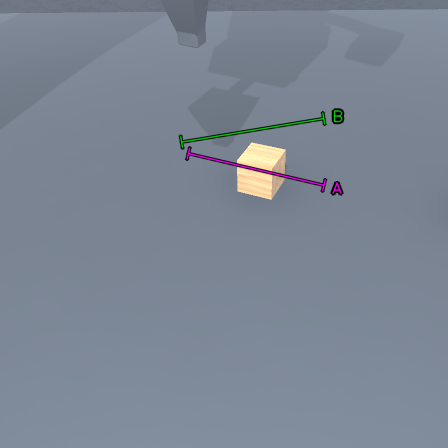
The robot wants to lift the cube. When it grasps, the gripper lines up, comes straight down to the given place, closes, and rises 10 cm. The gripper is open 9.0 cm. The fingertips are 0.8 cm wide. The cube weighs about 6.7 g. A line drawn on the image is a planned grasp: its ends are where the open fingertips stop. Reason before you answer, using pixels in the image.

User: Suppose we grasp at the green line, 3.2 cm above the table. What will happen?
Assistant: Open fingertips: [181, 142] and [323, 118]
Way in: clear.
Between the pads: nothing. They close 0.9 cm short of it.
Answer: The fingers miss it, and close on air.
